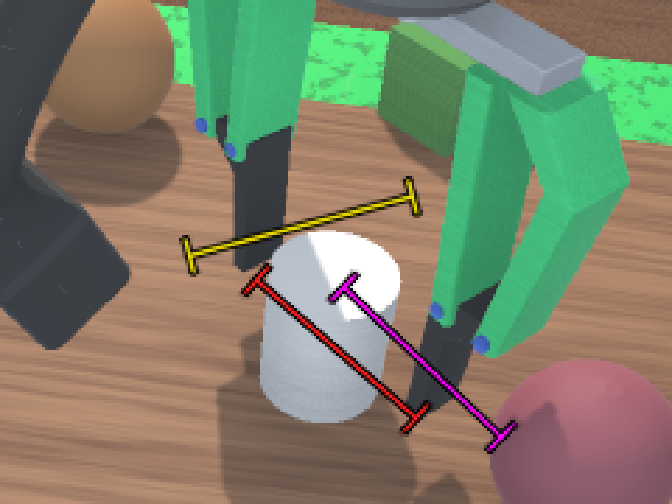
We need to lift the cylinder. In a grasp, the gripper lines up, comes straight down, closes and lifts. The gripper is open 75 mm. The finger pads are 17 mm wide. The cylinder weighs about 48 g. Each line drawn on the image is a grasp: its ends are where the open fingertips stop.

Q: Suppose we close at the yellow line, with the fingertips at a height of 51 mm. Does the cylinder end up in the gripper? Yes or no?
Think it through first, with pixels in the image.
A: Open fingertips: (189, 255) and (412, 196)
Way in: clear.
Between the pads: nothing. They close 6 mm short of it.
Answer: No
